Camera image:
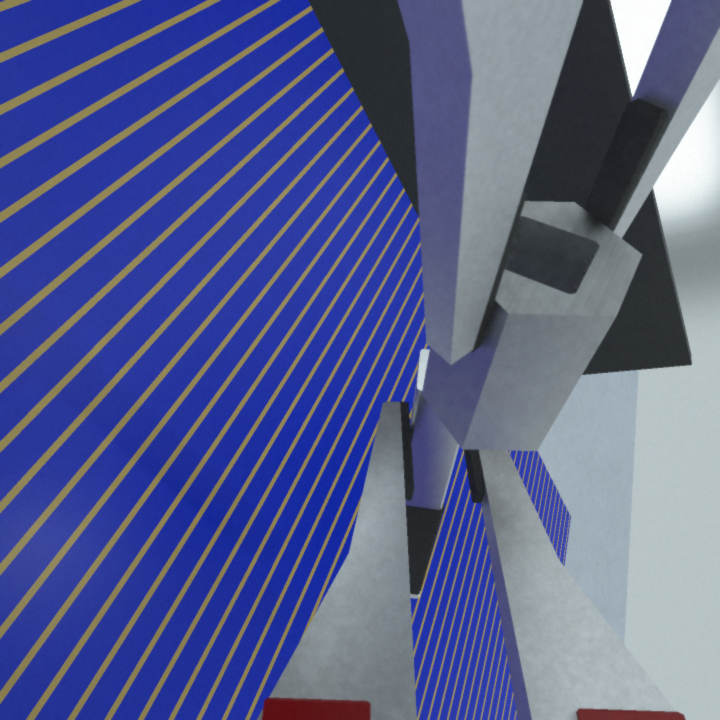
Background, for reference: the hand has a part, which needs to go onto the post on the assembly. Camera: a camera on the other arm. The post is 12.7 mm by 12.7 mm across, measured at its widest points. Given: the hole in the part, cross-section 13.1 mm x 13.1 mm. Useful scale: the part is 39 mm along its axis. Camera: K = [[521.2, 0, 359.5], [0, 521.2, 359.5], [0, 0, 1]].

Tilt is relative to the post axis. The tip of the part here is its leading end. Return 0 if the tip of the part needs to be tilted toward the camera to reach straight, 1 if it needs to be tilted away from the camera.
0
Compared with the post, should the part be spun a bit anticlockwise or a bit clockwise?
anticlockwise
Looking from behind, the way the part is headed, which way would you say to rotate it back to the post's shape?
Counterclockwise.
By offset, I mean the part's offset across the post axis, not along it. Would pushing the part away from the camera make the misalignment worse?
No
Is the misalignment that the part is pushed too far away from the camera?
No
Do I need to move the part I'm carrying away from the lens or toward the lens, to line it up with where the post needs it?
I need to move it away from the lens.
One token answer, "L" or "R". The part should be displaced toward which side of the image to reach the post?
L
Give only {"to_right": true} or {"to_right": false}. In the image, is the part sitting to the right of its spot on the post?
{"to_right": true}
